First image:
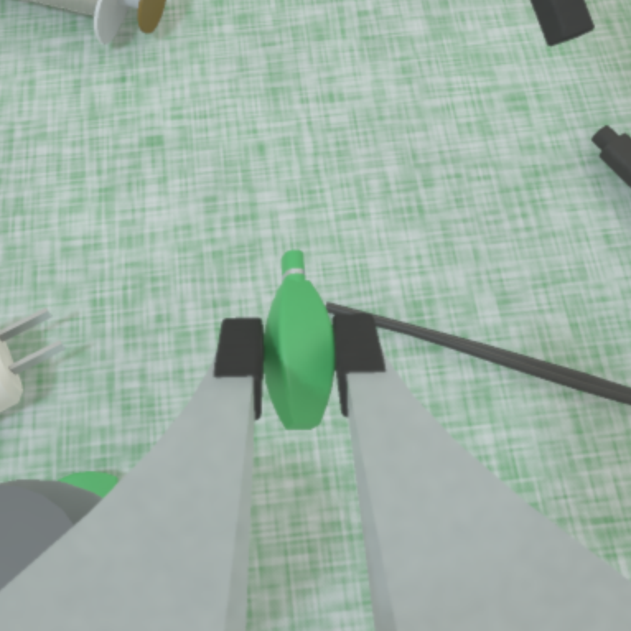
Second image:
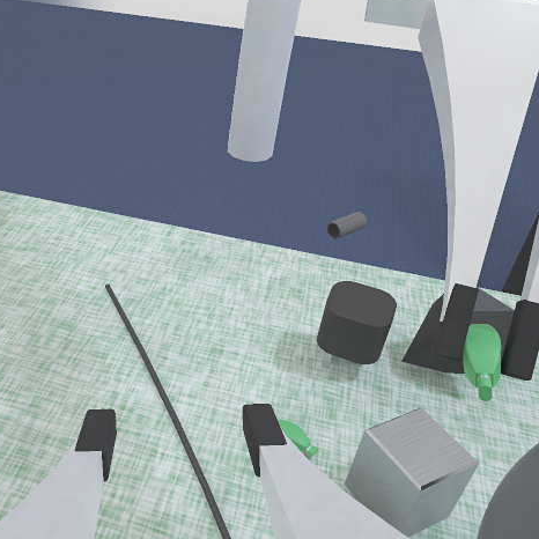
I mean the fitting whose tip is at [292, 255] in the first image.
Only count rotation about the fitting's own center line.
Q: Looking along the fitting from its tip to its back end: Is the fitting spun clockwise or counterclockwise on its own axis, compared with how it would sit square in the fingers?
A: Counterclockwise
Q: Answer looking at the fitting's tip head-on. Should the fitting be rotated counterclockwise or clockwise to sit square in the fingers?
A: Clockwise
